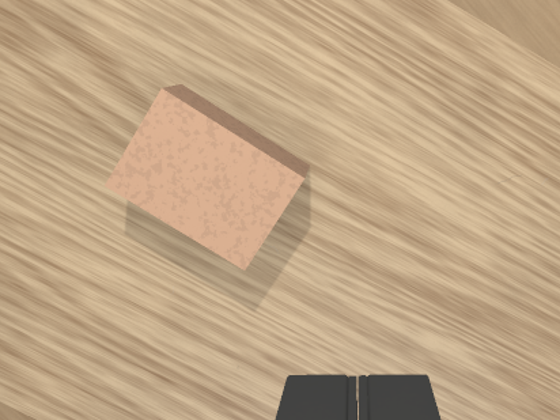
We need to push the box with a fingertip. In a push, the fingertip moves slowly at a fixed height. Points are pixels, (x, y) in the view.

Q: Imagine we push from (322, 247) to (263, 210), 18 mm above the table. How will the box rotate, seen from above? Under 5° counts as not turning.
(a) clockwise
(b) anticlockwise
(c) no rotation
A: c
